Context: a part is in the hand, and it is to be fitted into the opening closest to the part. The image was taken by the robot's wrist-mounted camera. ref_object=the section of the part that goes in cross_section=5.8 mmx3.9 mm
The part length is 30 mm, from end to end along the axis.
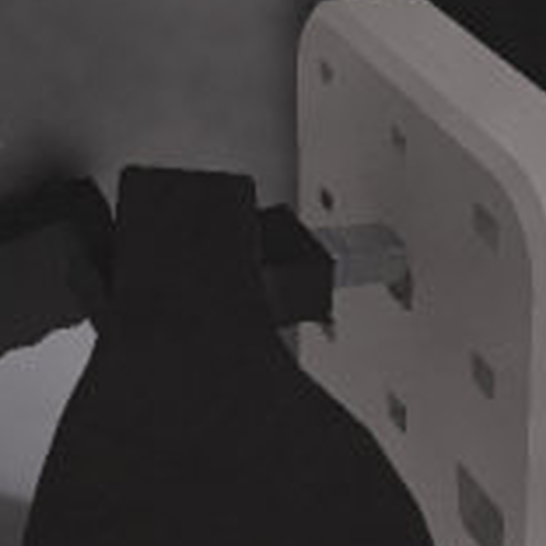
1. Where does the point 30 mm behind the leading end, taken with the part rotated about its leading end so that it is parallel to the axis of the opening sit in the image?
(87, 313)
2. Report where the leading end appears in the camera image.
(393, 252)
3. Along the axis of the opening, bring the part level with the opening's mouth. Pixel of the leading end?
(400, 251)
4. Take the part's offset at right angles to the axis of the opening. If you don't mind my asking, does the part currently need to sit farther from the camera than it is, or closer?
farther
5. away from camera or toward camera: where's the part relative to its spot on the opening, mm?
toward camera, 2.3 mm
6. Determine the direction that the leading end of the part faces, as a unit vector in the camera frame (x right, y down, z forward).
[0.95, -0.02, 0.30]
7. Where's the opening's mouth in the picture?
(397, 280)
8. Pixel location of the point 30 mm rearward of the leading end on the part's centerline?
(86, 283)
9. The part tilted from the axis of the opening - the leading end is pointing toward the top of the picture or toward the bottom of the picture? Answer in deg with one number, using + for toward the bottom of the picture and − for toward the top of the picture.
5
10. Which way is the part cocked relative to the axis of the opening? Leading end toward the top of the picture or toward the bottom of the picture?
Down
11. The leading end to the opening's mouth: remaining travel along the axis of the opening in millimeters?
0.7 mm
